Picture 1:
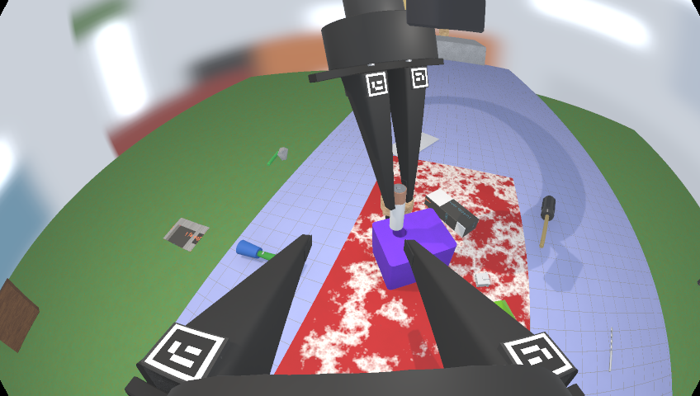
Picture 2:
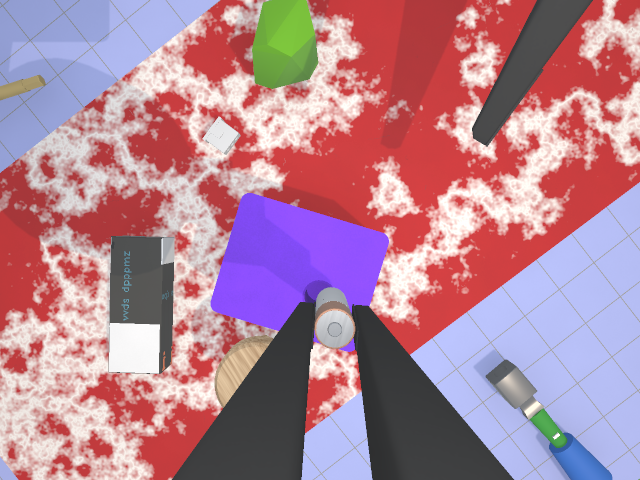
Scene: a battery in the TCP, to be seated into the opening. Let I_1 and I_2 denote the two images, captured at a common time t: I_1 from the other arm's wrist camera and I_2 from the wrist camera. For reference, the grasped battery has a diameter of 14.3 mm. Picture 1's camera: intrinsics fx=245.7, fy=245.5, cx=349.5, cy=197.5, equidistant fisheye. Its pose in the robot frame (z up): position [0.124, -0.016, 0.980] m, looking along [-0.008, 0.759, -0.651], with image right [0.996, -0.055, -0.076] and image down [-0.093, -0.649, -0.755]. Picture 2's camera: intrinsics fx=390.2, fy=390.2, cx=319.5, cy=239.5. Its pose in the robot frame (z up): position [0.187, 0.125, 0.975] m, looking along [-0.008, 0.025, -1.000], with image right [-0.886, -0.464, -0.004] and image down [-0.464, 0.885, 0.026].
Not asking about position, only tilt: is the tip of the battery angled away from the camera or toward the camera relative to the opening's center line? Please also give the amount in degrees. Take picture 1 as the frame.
0°
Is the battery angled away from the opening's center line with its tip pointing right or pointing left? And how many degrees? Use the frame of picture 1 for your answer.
0°
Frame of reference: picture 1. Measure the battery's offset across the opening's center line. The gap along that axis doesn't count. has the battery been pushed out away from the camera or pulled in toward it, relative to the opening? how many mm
pulled in toward the camera, 3.8 mm
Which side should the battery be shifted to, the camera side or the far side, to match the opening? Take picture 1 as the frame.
The far side, 3.8 mm.
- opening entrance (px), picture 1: (399, 231)
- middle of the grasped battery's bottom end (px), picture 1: (396, 225)
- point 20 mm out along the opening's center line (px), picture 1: (401, 218)
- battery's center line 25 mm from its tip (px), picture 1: (397, 208)
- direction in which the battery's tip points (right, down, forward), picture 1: [0.08, 0.76, 0.65]
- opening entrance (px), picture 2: (319, 297)
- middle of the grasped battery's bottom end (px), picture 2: (331, 302)
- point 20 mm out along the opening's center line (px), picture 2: (319, 304)
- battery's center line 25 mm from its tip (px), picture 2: (332, 313)
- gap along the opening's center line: 12.6 mm
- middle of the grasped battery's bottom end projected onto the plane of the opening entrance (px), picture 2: (330, 297)
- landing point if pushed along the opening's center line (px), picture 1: (395, 233)
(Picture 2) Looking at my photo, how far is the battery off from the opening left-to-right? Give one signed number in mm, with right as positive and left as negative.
+5.7 mm
